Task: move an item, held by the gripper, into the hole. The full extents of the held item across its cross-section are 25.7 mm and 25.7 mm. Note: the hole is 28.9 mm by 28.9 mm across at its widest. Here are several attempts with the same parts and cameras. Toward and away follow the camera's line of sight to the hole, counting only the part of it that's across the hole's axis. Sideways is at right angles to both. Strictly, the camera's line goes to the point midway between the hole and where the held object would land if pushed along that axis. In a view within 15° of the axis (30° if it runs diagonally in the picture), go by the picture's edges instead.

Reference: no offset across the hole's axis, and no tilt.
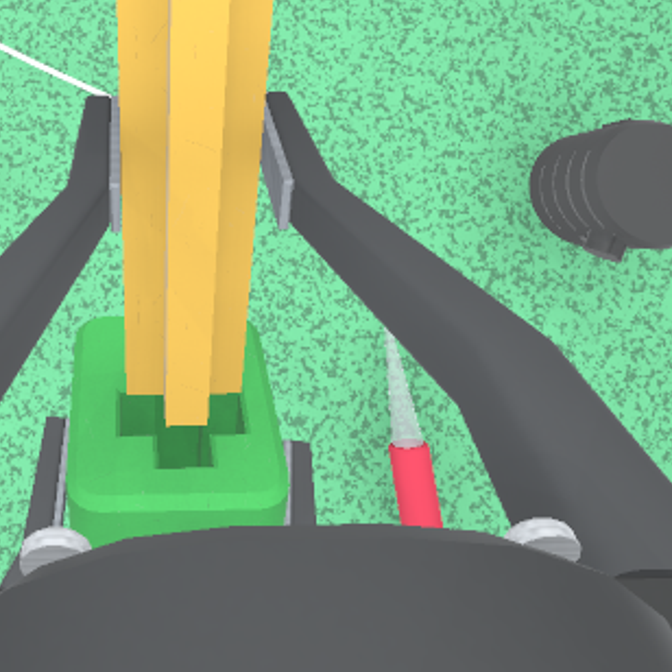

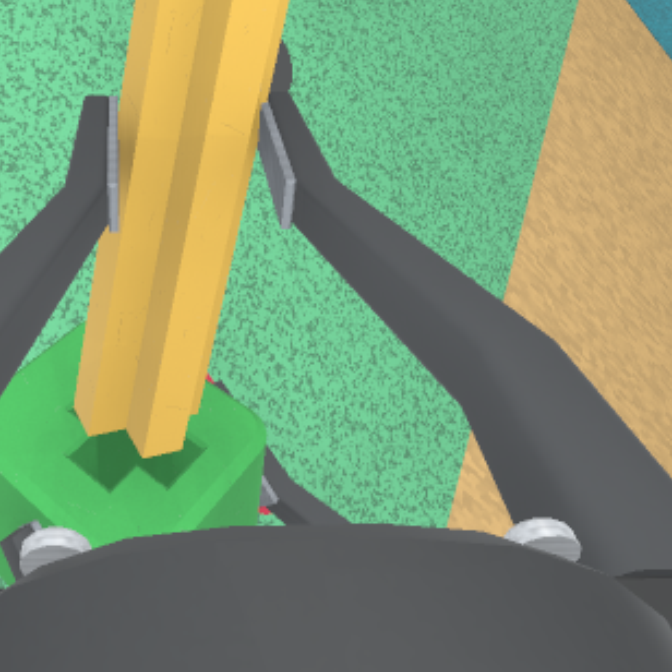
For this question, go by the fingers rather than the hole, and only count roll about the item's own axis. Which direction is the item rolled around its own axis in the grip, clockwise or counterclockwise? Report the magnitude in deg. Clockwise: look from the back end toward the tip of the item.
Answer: counterclockwise, 23°

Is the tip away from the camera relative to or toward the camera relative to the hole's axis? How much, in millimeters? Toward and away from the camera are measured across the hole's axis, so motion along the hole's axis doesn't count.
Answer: toward, 2.0 mm

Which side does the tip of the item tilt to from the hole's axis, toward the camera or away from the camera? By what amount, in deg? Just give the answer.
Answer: toward, 10°

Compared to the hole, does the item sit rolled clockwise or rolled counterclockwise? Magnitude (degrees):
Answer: clockwise, 24°

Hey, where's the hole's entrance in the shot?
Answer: [134, 426]

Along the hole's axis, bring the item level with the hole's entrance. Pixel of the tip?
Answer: [136, 434]

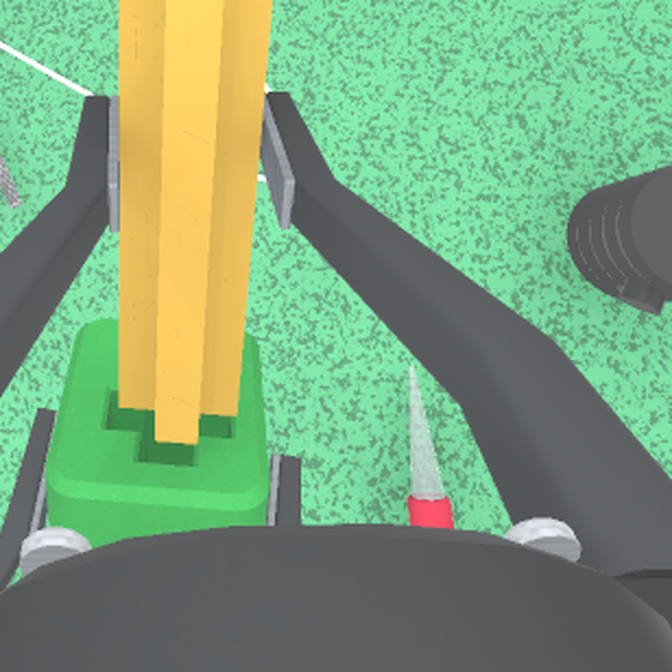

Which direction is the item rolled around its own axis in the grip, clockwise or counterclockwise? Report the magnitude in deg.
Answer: clockwise, 6°

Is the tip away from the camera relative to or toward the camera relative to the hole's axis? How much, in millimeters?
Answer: toward, 6.2 mm

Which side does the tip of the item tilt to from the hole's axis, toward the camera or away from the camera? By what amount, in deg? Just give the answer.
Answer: 0°

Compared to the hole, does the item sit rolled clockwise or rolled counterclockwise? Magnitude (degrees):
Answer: 0°

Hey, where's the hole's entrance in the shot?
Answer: [169, 410]

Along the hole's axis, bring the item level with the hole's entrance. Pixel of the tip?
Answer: [177, 431]

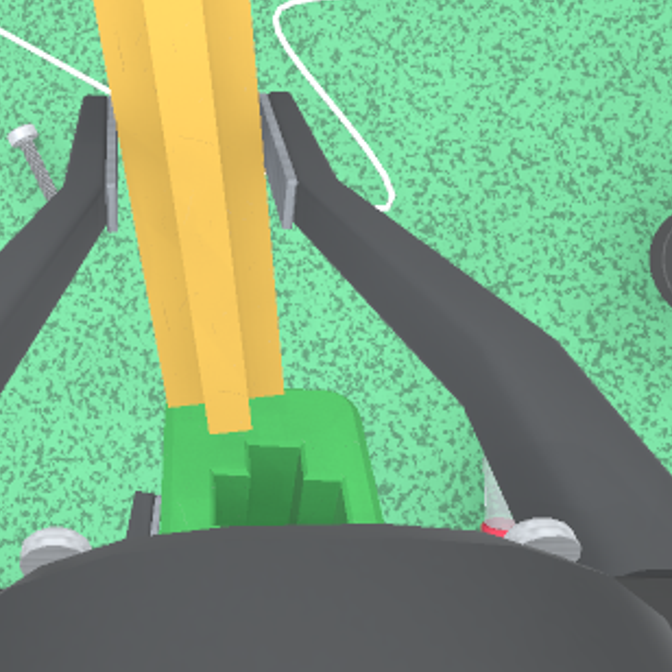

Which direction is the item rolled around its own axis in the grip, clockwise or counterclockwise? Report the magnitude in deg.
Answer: 0°

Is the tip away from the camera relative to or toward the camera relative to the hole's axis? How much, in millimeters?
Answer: away, 10.7 mm

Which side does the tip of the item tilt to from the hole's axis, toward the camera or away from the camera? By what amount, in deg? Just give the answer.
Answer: toward, 1°

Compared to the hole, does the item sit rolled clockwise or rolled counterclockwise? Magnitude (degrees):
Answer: counterclockwise, 5°

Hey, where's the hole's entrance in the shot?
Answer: [279, 499]

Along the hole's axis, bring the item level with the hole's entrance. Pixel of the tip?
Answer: [219, 446]

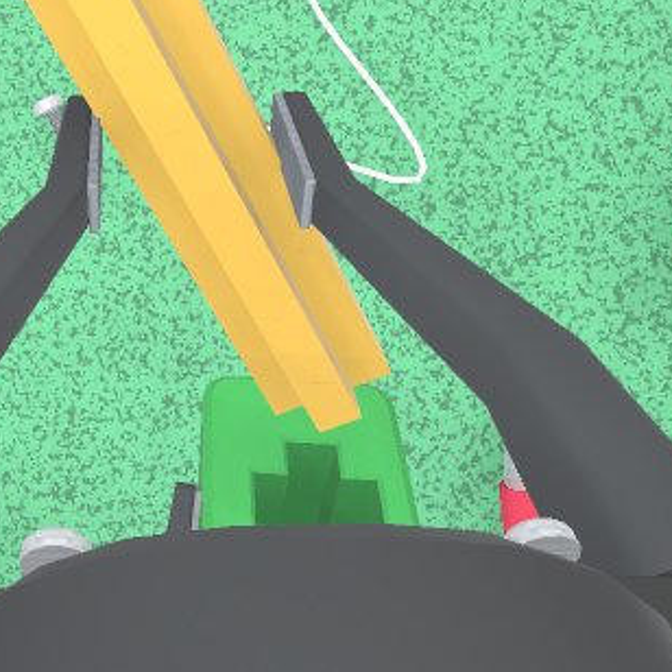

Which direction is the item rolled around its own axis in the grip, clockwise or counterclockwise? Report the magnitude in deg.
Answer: clockwise, 4°

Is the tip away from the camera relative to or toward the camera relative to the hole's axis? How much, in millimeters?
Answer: away, 8.2 mm

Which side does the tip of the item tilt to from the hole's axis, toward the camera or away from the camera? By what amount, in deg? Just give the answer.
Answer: toward, 3°

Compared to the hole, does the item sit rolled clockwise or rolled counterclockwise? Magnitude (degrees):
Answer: counterclockwise, 5°

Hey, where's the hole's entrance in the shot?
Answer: [318, 499]

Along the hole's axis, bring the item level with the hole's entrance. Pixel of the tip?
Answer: [310, 462]

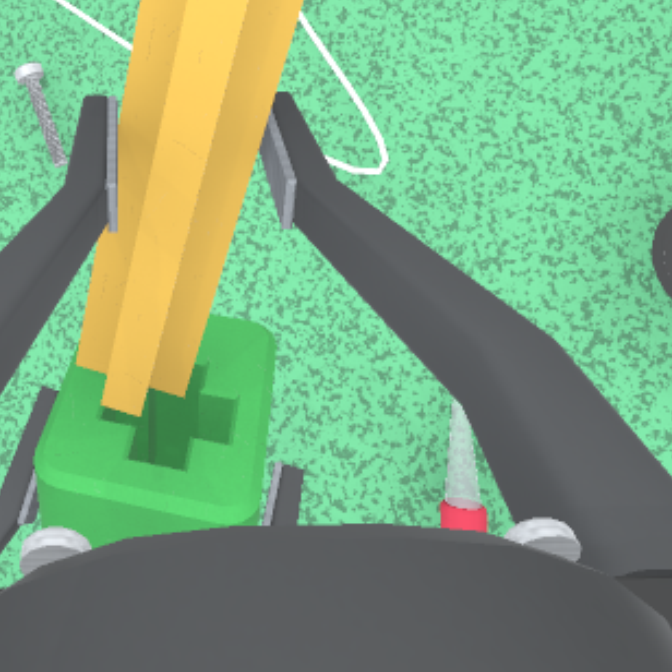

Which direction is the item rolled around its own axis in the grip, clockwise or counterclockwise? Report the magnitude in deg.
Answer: clockwise, 14°

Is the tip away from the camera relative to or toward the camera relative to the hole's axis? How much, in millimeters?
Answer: away, 6.8 mm

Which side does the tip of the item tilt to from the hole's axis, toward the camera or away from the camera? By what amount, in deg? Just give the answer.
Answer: away, 2°

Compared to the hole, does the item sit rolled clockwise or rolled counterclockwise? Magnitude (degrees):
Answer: 0°

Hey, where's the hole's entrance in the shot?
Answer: [168, 406]

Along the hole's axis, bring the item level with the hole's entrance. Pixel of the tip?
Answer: [133, 382]

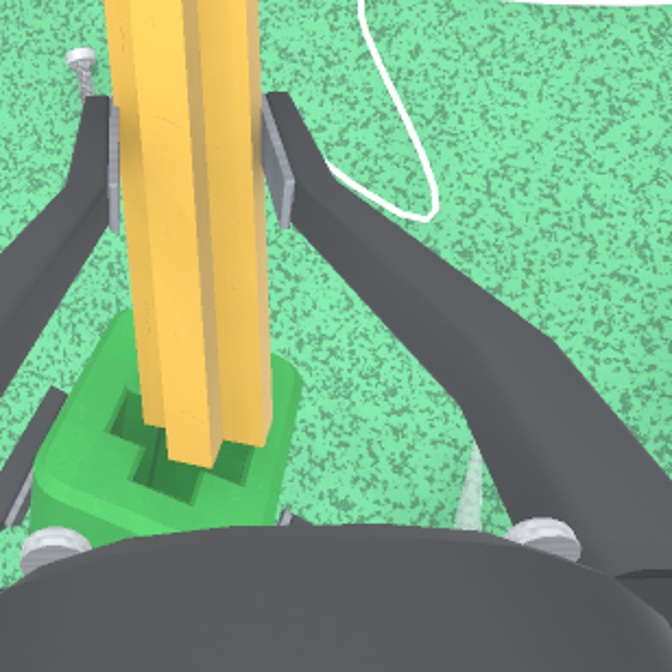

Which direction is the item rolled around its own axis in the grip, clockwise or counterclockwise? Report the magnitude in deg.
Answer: clockwise, 22°

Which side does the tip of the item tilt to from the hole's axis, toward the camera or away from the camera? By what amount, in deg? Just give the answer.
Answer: toward, 10°

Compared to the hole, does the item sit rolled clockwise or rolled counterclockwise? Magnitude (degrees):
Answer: clockwise, 2°

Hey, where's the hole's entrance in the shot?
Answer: [182, 432]

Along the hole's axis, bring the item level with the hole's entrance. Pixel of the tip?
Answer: [204, 436]

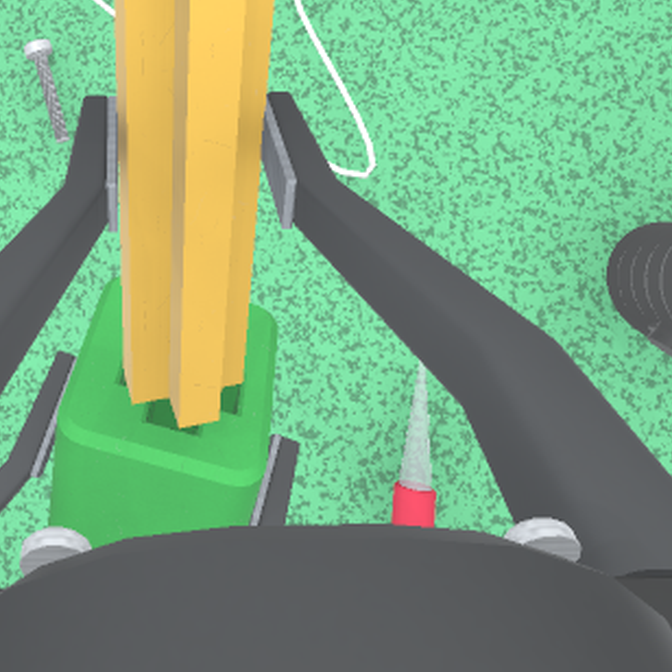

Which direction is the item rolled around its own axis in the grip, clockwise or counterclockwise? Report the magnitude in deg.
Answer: counterclockwise, 12°

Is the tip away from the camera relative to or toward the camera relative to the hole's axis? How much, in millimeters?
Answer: toward, 8.7 mm

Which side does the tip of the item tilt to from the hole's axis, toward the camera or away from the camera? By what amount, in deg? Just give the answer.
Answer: 0°

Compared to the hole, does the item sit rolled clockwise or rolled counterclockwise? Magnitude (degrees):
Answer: counterclockwise, 25°

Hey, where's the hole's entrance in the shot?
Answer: [182, 376]

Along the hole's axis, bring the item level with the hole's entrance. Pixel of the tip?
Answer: [177, 405]
